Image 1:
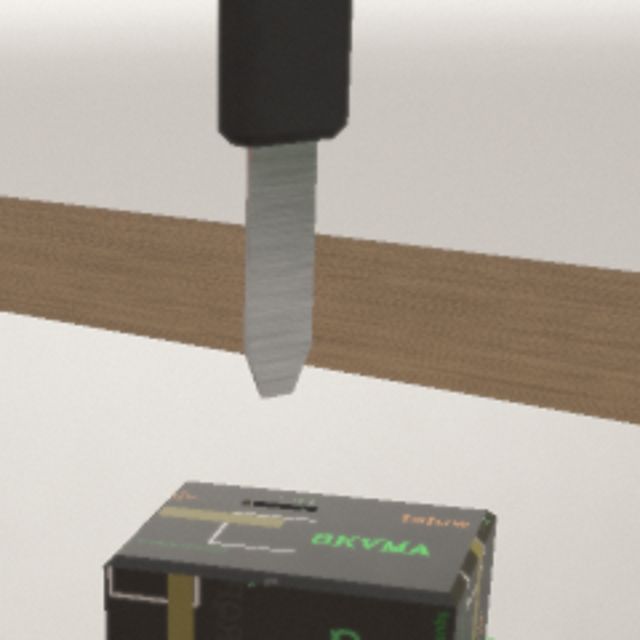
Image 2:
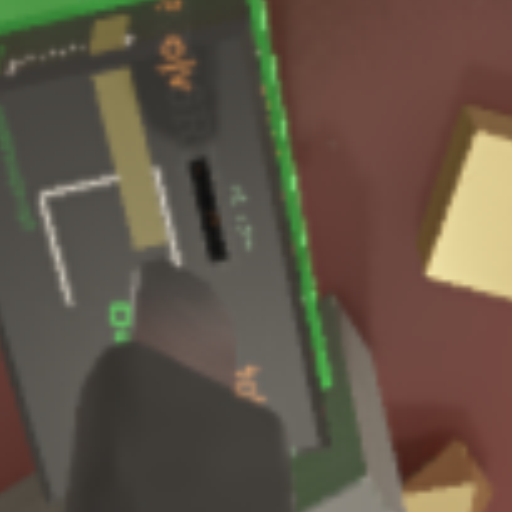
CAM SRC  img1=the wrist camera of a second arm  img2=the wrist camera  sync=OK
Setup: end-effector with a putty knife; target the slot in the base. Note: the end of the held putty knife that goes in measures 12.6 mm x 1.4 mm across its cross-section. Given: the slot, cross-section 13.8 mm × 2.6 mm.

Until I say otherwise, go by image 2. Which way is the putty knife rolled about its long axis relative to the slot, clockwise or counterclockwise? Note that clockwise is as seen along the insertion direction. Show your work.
Across its leading end, its midline runs from [160, 259] to [206, 284]
Matched to the slot, that would run from [177, 247] to [188, 296]
So it's rolled about 49° counterclockwise
So: counterclockwise
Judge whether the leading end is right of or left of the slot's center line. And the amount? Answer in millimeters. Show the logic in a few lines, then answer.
Leading end at [183, 272], slot at [208, 211]
Gap along the axis ≈ 21.0 mm
Pushed straight in, it lands at [183, 216]
Its miss has a component of 24.9 px left
Scale that way ≈ 7.73 px/mm
Offset = 24.9 / 7.73 = 3.2 mm
So: left, 3.2 mm
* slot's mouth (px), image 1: [279, 505]
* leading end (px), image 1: [276, 395]
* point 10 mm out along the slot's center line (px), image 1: [280, 452]
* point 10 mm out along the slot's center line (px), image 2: [209, 236]
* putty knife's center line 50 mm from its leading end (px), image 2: [183, 450]
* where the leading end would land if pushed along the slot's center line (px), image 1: [274, 512]
